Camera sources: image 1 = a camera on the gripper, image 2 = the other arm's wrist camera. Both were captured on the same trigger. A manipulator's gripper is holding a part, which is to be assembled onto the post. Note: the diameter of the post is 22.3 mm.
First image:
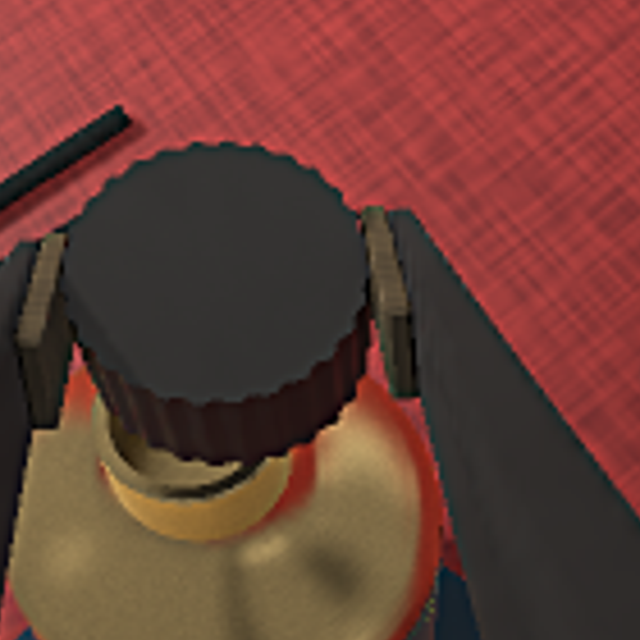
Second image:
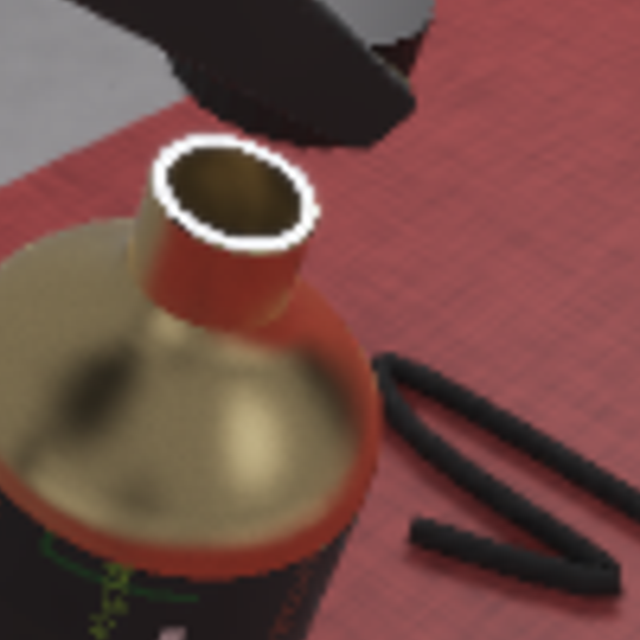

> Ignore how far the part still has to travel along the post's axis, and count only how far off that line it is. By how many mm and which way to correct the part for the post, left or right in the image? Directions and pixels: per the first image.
6 mm left
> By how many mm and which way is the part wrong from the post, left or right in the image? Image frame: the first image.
6 mm right
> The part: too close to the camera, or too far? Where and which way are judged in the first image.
Too close
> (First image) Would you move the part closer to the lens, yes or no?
No
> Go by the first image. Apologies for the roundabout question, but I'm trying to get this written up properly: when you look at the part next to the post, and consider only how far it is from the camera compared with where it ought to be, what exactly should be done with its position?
Move it farther from the camera
